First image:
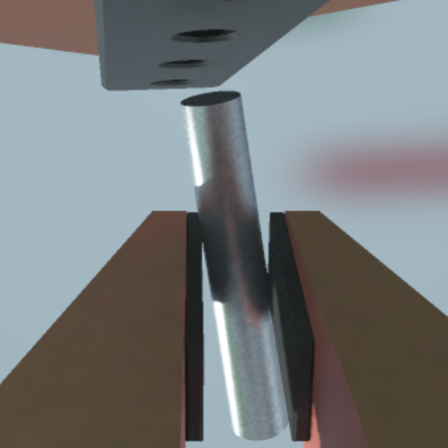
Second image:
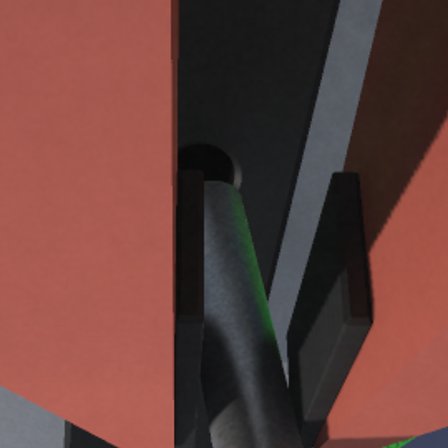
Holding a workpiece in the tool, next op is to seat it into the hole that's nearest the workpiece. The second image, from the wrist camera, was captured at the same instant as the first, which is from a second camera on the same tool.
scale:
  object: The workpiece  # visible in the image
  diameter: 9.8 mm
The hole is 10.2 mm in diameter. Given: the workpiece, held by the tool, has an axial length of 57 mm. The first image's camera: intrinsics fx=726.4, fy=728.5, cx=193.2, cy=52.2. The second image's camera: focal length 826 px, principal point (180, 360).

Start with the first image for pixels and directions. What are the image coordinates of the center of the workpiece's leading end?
(210, 98)
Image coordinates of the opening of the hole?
(206, 36)
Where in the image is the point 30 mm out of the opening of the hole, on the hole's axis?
(216, 225)
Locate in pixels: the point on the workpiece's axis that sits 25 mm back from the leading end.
(233, 246)
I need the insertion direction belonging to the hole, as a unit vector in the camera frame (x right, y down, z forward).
[-0.05, -0.99, 0.16]
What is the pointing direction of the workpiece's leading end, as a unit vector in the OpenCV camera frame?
[-0.15, -0.98, -0.15]
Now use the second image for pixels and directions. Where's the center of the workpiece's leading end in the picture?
(205, 206)
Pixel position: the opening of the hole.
(200, 178)
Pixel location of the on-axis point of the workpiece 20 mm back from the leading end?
(232, 328)
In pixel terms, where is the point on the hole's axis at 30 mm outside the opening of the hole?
(215, 302)
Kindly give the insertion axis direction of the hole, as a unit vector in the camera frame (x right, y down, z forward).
[-0.04, -0.65, 0.76]
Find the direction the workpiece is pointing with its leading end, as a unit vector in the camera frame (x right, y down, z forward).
[-0.14, -0.84, 0.52]
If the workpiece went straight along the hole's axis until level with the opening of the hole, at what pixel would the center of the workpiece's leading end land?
(201, 170)
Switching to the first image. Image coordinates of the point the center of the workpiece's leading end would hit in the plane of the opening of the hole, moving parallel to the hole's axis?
(207, 34)
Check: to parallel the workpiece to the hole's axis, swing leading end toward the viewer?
no
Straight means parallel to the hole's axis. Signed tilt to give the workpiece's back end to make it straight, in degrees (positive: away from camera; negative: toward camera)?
-18°
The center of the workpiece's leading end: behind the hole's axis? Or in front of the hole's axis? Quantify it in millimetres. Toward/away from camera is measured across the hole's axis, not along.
1.4 mm in front
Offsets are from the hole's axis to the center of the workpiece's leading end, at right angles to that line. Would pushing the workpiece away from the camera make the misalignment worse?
No
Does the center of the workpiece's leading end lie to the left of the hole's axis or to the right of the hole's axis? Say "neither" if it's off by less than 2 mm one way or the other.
neither
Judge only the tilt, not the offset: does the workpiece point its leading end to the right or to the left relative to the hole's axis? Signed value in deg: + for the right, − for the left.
-6
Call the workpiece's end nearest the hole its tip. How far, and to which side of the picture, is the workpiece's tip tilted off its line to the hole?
6° to the left
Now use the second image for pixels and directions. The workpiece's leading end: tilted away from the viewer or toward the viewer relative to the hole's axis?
toward
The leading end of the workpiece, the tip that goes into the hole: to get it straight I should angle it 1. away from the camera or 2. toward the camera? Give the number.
1
